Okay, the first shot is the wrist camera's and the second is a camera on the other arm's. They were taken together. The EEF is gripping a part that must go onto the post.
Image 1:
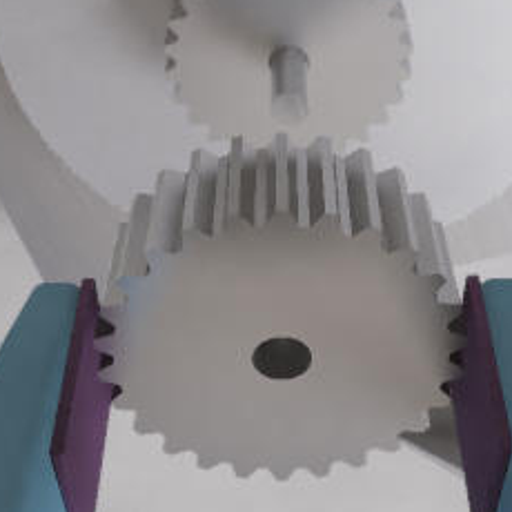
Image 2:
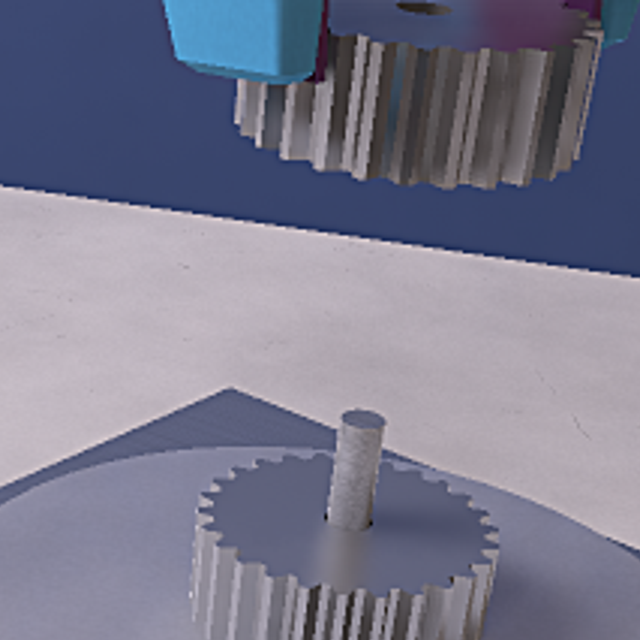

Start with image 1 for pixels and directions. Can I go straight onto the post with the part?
No. Shift the part 1.3 mm right and 1.3 mm to the near side. Then slide it straight on.
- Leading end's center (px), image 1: [281, 273]
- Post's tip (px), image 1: [289, 109]
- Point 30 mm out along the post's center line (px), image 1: [293, 250]
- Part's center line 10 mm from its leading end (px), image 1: [281, 338]
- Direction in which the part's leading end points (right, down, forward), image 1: [-0.02, -0.53, 0.84]
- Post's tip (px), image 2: [363, 419]
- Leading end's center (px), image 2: [405, 134]
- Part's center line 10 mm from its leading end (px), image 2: [419, 36]
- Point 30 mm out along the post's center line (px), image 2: [401, 160]
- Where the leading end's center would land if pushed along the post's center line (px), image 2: [364, 412]
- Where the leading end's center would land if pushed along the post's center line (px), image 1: [280, 118]
